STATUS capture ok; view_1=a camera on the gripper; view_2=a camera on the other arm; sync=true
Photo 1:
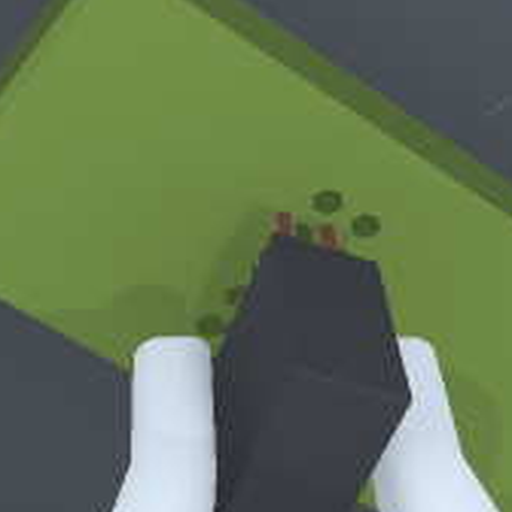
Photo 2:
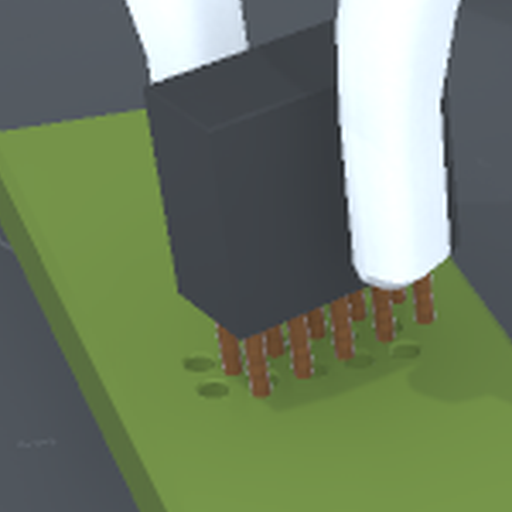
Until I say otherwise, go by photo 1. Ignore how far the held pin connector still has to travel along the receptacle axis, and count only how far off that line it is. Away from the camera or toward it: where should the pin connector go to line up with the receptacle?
Toward it

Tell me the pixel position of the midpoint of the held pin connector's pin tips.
[269, 300]

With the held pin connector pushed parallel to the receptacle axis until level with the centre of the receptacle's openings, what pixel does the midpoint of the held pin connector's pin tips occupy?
[269, 296]

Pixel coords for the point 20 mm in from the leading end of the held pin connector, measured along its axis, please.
[285, 414]

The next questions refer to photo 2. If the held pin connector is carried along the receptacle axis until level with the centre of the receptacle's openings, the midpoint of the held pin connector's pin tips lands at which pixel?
[331, 350]

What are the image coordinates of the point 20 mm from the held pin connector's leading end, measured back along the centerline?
[309, 173]

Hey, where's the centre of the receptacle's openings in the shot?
[303, 355]

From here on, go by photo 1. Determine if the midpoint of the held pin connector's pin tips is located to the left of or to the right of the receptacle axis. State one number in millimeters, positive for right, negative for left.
-2.0

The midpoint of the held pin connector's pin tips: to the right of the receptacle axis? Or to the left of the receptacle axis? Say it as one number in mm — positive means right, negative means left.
-2.0

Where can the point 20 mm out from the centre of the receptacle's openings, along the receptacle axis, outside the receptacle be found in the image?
[297, 398]

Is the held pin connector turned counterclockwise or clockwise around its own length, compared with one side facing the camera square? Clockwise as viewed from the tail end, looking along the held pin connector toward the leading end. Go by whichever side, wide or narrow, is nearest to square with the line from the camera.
Clockwise

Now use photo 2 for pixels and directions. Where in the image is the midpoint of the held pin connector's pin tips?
[330, 344]

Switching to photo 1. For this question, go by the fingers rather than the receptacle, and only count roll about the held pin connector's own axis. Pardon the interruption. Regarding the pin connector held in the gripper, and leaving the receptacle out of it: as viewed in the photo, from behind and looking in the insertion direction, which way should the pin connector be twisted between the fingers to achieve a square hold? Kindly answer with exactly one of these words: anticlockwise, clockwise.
anticlockwise

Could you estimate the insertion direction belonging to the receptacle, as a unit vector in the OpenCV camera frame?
[0.02, -0.55, 0.83]

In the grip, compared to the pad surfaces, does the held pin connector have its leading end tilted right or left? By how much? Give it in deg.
Left, 0.6°

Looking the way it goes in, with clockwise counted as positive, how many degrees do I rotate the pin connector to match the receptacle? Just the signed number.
+16.1

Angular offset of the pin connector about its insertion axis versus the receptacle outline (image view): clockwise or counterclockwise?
counterclockwise

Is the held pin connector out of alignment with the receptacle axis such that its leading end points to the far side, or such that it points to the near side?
Far side

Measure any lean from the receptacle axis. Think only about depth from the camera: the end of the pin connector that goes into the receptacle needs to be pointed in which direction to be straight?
Toward the camera

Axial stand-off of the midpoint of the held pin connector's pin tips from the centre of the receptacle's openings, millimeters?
0.7 mm

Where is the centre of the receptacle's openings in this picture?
[286, 279]

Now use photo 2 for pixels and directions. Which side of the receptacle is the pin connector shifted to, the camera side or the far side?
The far side, 0.8 mm.

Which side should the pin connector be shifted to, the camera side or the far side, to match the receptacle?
The camera side, 0.8 mm.
